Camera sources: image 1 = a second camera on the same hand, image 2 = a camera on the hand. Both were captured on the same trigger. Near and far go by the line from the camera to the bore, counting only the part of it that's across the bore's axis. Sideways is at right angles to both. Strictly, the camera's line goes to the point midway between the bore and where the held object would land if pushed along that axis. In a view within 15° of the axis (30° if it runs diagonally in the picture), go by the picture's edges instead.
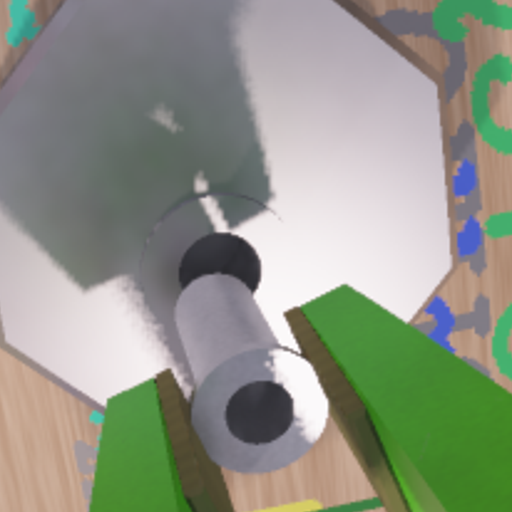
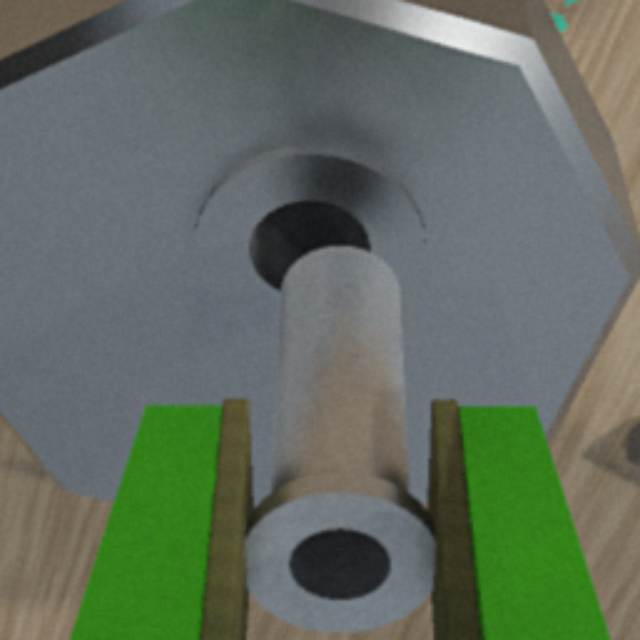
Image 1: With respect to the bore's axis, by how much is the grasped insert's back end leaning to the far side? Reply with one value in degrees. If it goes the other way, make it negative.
+1
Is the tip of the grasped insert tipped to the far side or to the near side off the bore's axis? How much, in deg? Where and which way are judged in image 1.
1° to the near side
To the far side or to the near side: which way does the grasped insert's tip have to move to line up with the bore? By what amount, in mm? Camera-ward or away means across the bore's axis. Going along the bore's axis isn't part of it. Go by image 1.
1.7 mm to the near side
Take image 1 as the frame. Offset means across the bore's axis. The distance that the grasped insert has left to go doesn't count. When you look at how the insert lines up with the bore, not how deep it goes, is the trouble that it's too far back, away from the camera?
Yes
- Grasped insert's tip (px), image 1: (215,312)
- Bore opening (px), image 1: (220,273)
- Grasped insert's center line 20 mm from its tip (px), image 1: (240,368)
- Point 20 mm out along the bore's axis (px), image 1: (244,318)
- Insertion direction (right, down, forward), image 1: [-0.04, -0.22, 0.97]
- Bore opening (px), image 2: (309,250)
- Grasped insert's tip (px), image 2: (340,294)
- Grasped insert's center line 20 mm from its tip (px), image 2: (340,445)
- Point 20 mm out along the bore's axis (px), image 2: (305,388)
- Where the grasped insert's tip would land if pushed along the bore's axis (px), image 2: (340,236)
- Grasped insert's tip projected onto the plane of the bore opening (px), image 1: (206,292)
